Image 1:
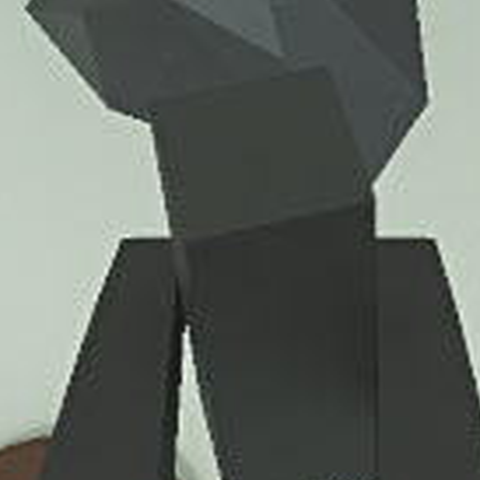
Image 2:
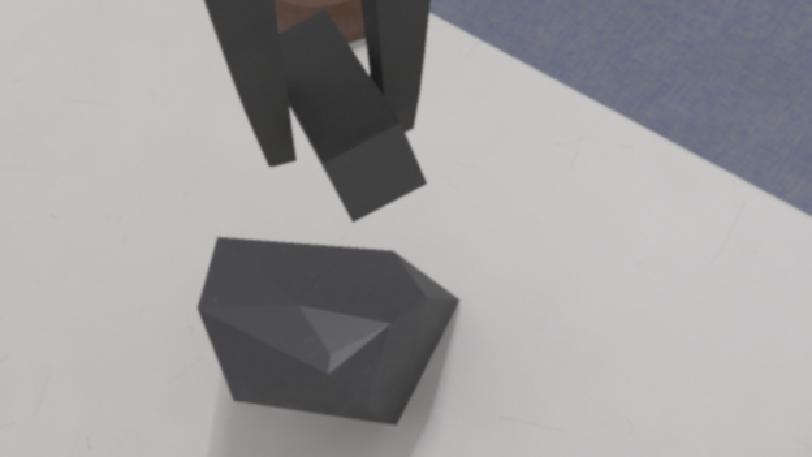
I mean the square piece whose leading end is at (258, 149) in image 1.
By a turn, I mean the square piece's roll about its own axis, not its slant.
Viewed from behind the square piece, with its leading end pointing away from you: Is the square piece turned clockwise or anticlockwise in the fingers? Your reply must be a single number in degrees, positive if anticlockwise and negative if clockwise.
-15
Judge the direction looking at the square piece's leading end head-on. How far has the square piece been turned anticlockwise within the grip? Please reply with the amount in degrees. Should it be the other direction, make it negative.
15
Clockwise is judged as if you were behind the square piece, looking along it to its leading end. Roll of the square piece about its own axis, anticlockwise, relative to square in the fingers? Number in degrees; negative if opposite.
-15
